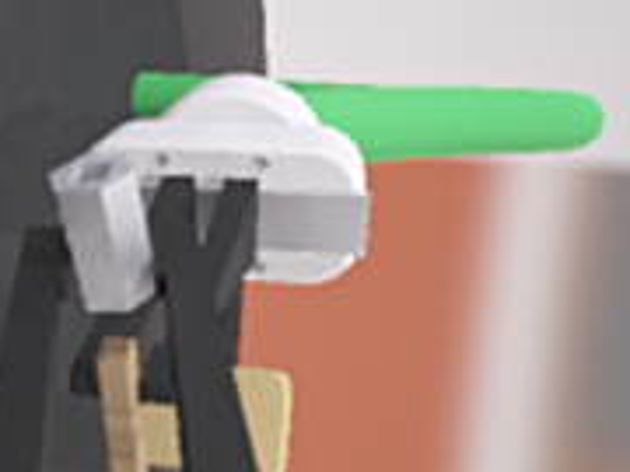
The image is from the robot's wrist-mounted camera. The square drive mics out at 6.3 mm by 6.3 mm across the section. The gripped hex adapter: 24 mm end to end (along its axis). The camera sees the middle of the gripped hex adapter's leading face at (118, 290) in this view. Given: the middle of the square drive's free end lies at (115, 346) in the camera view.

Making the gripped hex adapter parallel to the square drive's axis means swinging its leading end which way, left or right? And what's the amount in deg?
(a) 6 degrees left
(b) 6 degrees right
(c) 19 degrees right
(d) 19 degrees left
a
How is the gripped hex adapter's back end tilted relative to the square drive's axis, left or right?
left
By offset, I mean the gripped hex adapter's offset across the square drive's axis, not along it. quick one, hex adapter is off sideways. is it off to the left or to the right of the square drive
to the right
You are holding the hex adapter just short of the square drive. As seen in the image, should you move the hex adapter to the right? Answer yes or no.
No
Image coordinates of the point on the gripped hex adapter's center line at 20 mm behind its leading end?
(96, 193)
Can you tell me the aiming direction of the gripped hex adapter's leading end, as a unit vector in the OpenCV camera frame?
[0.19, 0.85, 0.49]
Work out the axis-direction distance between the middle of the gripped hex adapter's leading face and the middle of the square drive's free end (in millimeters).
14.0 mm
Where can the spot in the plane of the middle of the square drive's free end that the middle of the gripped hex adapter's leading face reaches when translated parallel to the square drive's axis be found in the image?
(124, 348)
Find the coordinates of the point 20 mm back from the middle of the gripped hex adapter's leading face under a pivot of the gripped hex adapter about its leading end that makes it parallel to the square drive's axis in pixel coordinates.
(108, 194)
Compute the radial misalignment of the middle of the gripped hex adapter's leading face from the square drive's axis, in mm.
2.0 mm
